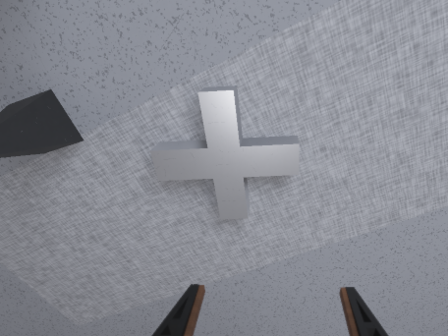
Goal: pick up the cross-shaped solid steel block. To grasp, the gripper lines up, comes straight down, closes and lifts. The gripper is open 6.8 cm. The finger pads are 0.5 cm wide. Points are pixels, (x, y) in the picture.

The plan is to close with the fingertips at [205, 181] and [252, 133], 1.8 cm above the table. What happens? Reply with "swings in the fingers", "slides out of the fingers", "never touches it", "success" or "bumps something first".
success
